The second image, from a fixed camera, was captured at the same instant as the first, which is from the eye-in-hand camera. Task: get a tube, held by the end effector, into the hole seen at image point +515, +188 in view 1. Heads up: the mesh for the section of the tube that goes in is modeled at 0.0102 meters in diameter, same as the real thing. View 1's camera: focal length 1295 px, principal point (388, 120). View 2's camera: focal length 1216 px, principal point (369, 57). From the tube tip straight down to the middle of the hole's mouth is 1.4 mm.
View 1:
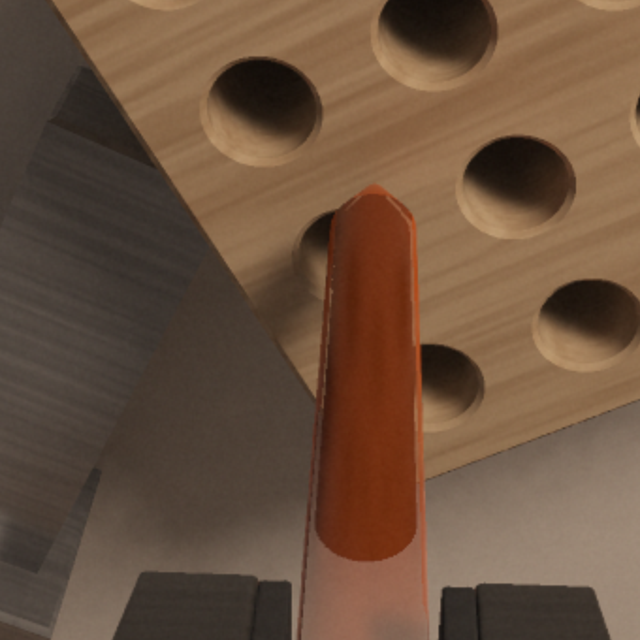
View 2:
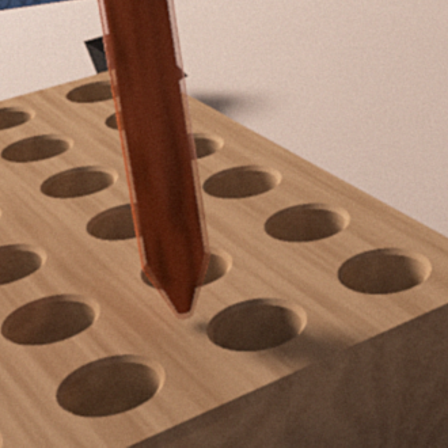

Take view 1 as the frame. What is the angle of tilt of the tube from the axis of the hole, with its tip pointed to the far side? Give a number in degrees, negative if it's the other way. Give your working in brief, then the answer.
If it were straight, the tube would be seen about 30° from end-on
It's seen about 30° from end-on
Its tail end leans 30 - 30 = 0°
Answer: 0
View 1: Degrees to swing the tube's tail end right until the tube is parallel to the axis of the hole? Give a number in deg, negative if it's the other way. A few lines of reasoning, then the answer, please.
Tip at (374, 192)
50 mm back along its center line: (367, 470)
If it were straight, that would be at (361, 471)
The difference has a component of 5.6 px right
At about 11.15 px/mm, that's 5.6 / 11.15 = 0.5 mm
Its tail end leans asin(0.5 / 50) = 1° that way, so its tip points left
Answer: -1
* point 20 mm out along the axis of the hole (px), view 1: (529, 277)
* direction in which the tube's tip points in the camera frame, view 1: [0.00, -0.45, 0.89]
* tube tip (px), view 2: (184, 314)
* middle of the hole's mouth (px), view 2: (186, 267)
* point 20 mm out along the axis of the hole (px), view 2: (169, 155)
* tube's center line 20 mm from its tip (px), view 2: (165, 193)
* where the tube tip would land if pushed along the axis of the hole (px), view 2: (185, 322)
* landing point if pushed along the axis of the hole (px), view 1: (374, 187)
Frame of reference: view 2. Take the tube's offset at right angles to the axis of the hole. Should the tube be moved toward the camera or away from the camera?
away from the camera
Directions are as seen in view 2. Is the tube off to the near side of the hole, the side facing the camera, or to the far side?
near
